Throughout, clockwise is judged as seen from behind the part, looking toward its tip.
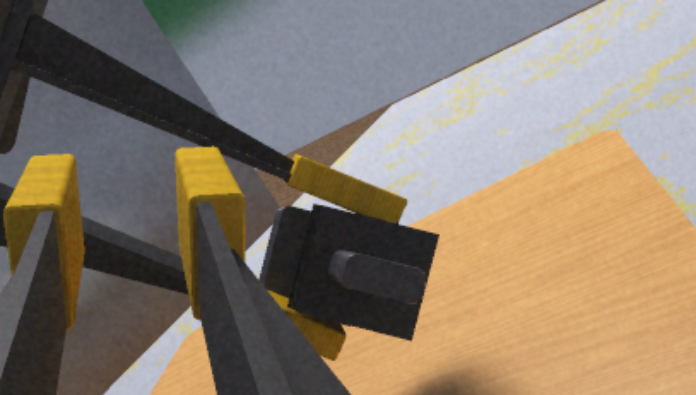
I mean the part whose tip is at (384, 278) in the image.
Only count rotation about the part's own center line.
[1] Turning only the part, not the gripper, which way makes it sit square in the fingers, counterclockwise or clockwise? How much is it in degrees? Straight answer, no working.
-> 8° counterclockwise
